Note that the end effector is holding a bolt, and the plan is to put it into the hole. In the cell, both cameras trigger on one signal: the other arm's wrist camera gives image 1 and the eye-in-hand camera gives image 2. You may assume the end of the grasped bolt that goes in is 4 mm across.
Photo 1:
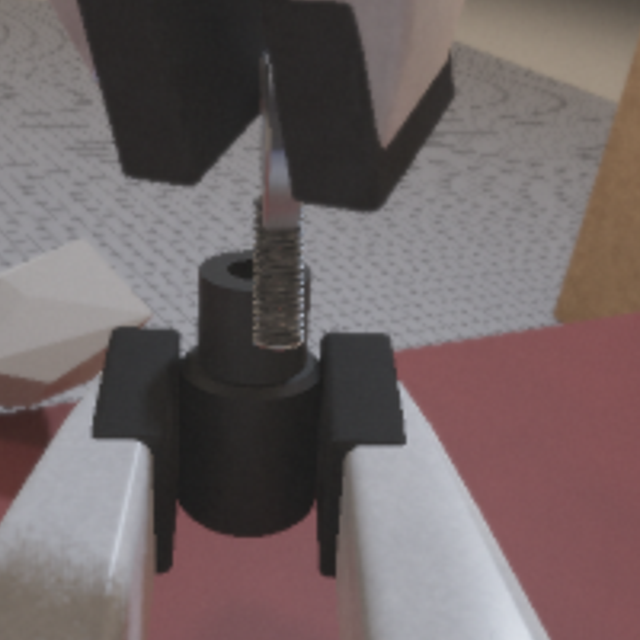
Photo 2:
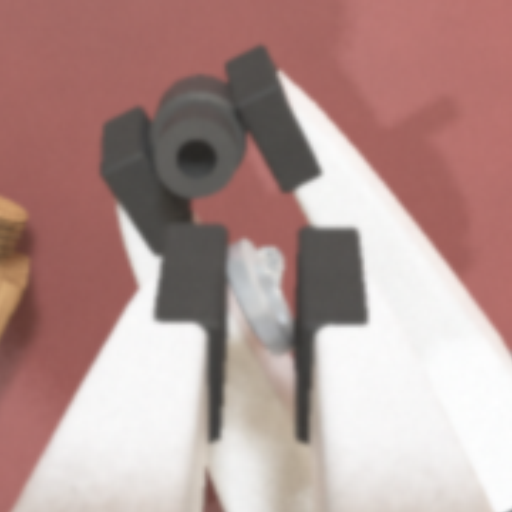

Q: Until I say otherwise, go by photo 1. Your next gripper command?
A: Tilt the bolt's tail end 2° to the right and 8° toward the viewer, pivoting on its tip. Move the bolt 2 mm to the left and 16 mm away from the viewer. Then push it straight in.
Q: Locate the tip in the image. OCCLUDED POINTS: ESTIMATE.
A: (278, 342)
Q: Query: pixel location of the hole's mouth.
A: (255, 269)
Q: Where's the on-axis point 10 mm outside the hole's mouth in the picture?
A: (259, 163)
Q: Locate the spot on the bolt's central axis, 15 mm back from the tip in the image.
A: (278, 146)
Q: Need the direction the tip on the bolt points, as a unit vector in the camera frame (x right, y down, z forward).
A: [0.00, 0.99, 0.16]
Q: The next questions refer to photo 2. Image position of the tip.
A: (267, 261)
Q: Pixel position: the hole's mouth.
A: (196, 158)
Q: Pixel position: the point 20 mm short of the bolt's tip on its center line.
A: (257, 310)
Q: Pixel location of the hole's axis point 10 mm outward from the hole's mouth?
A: (194, 181)
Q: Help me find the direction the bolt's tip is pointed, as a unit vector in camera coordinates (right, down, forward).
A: [0.03, -0.09, 1.00]
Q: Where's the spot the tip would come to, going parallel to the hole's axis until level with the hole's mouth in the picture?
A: (267, 260)
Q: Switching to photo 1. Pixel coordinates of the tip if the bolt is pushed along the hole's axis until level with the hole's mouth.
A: (278, 346)
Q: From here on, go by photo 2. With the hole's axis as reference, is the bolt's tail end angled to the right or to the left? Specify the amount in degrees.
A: left, 5°
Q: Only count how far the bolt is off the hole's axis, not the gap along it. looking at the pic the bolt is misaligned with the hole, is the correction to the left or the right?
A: to the left
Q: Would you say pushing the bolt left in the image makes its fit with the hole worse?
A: No
